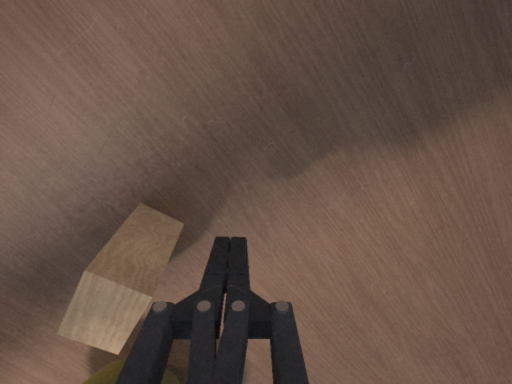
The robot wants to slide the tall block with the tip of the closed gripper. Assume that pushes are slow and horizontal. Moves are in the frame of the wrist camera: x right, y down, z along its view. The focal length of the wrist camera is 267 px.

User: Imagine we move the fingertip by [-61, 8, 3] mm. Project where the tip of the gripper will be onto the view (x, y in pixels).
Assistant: [112, 260]

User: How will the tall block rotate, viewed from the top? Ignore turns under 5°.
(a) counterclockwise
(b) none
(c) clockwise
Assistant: a

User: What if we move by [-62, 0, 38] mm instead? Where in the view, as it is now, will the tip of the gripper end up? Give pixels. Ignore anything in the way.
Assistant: [140, 234]

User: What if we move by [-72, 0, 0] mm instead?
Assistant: [87, 246]

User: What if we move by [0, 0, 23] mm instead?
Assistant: [234, 238]

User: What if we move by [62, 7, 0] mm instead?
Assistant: [354, 259]

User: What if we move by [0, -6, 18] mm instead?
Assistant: [233, 229]

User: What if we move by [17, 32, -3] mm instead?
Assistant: [265, 311]
